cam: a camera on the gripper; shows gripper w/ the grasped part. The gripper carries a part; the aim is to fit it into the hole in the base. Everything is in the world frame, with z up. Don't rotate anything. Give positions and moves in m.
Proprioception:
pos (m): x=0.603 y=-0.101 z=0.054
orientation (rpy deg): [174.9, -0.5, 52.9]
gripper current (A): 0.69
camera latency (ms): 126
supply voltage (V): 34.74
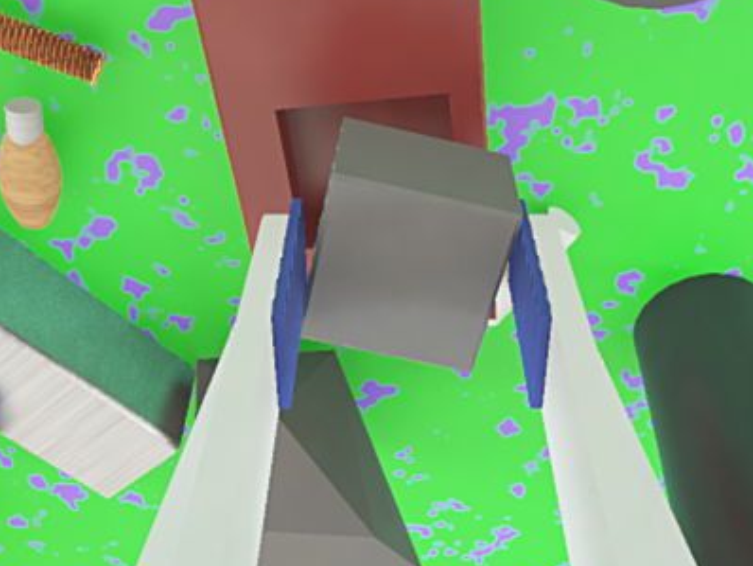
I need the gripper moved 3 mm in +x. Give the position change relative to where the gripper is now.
x=0.003 y=0.000 z=0.000
